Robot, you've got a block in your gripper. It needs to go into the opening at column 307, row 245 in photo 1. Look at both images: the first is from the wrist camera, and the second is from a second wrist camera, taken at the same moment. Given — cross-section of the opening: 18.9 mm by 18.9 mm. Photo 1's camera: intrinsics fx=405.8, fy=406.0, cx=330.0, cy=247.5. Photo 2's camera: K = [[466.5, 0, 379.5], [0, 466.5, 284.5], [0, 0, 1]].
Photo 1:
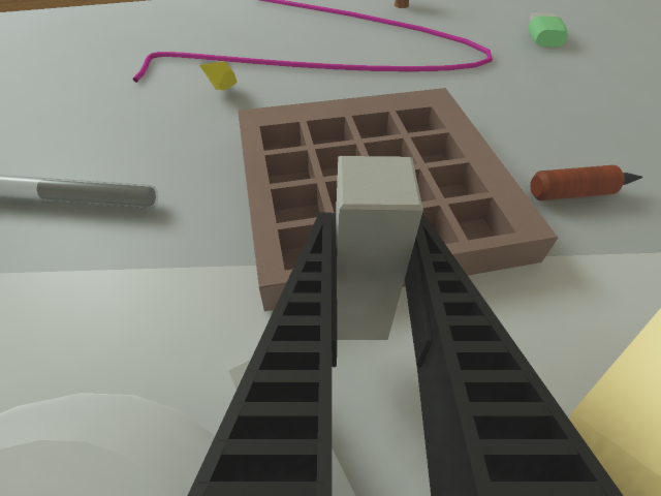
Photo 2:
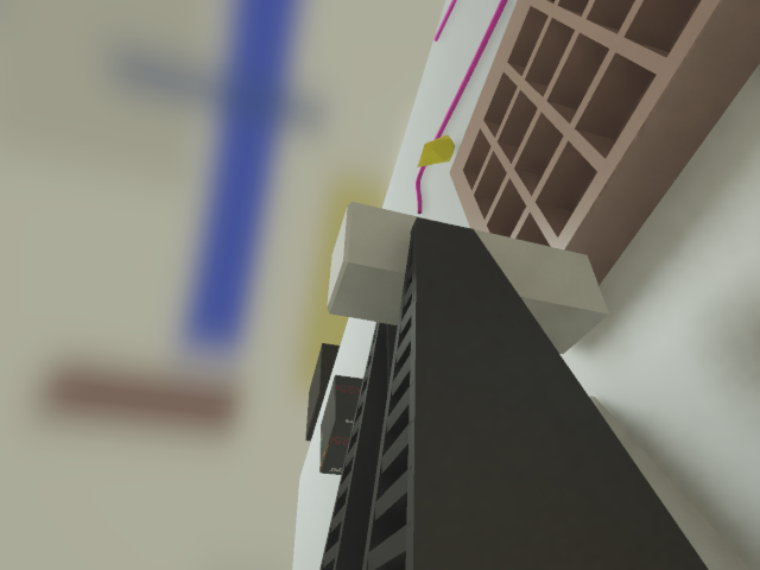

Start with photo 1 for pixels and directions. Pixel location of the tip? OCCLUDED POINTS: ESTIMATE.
[359, 317]
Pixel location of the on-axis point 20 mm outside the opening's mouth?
[305, 204]
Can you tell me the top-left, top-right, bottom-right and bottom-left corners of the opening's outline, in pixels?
[277, 229], [328, 222], [339, 261], [284, 270]
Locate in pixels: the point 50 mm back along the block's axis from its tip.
[376, 194]
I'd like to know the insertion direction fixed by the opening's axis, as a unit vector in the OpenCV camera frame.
[-0.01, 0.64, 0.77]
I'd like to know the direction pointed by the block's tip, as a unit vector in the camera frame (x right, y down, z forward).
[-0.02, 0.64, 0.77]
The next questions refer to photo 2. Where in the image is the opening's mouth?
[524, 255]
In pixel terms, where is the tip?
[577, 305]
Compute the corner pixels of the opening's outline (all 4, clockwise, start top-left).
[529, 211], [551, 248], [519, 301], [502, 262]
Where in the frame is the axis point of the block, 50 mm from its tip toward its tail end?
[357, 261]
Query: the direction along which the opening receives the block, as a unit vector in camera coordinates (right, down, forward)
[0.96, 0.17, 0.21]
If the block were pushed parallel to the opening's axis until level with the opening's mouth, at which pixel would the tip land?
[589, 307]
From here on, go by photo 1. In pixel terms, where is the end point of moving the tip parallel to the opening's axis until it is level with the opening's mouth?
[358, 321]
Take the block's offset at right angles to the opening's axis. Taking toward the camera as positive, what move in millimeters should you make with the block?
-30.4 mm
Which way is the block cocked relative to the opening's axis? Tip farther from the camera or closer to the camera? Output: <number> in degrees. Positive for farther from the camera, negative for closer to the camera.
-0.3
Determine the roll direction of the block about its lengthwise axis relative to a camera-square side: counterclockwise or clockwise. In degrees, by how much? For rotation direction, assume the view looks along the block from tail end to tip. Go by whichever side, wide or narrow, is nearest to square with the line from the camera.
Counterclockwise, 9.6 deg
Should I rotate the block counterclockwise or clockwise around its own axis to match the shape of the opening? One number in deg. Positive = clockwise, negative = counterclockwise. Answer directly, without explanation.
-12.0
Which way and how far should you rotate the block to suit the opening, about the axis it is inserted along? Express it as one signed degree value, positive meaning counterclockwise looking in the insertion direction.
+12.0°
